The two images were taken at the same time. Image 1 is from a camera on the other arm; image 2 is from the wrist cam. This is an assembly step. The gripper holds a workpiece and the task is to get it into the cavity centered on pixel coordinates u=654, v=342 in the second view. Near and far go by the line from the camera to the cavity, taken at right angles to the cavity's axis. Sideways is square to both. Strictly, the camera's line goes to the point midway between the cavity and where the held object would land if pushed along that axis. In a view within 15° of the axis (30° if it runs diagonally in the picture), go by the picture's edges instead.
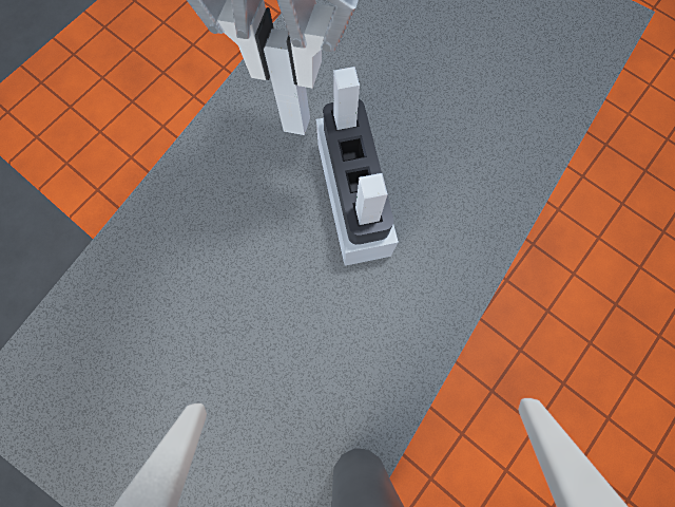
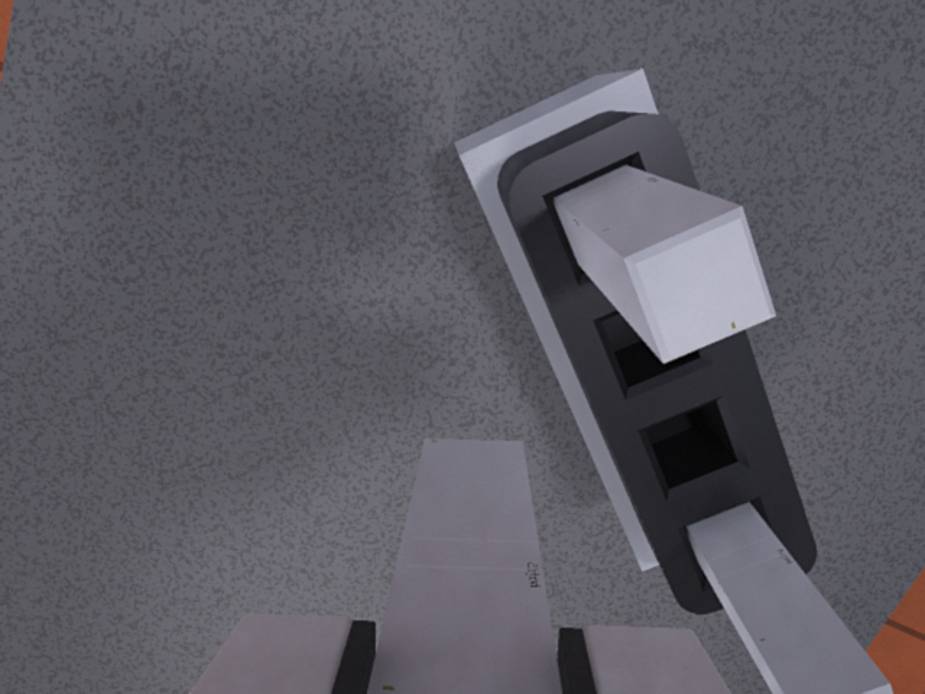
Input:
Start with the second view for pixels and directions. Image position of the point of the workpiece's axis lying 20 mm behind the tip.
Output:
[470, 548]
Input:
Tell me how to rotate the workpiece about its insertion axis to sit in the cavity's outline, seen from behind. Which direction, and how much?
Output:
Counterclockwise, 26 degrees
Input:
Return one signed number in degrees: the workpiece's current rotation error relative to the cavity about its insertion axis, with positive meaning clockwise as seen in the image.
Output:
26
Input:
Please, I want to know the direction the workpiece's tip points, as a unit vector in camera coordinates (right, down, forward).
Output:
[0.03, -0.23, 0.97]
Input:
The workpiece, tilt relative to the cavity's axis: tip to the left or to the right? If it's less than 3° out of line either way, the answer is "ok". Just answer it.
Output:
ok
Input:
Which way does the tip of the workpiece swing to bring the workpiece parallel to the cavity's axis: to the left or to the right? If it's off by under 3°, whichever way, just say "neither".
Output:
neither
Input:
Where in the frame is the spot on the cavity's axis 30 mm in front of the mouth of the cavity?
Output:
[709, 404]
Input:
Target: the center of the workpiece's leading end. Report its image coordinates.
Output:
[472, 482]
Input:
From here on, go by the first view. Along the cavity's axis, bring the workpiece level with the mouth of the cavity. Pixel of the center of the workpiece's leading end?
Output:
[301, 150]
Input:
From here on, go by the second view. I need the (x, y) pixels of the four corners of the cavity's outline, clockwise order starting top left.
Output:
[603, 324], [679, 291], [703, 360], [630, 391]
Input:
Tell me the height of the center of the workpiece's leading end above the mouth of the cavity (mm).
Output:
35.5
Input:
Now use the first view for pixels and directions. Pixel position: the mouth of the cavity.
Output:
[352, 148]
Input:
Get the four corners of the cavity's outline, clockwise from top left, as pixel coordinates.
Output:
[340, 141], [360, 137], [364, 155], [344, 159]
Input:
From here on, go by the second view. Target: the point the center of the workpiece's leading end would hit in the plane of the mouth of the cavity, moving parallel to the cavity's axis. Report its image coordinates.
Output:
[464, 392]
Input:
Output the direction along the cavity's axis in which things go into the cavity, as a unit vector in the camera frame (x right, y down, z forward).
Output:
[-0.04, -0.34, 0.94]
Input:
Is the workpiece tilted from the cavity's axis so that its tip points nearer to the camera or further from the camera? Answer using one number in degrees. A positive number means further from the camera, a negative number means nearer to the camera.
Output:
7
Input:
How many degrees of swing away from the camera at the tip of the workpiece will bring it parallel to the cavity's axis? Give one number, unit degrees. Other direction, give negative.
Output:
-7
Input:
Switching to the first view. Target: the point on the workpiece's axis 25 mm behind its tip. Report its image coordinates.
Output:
[292, 100]
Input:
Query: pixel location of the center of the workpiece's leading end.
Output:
[297, 125]
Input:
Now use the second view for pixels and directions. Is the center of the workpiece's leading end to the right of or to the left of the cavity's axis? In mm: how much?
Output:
38.7 mm left
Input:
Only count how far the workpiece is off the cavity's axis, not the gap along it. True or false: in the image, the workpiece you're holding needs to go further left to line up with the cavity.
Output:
False
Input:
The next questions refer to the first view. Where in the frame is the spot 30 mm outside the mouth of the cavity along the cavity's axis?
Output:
[353, 127]
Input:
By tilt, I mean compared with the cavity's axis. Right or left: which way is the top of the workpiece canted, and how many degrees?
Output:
Left, 2 degrees
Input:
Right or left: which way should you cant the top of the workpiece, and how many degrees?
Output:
Right, 2 degrees
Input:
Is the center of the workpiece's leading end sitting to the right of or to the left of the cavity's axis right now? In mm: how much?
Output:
39.3 mm left
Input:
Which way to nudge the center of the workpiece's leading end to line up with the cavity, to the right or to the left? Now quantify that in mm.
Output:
39.3 mm right
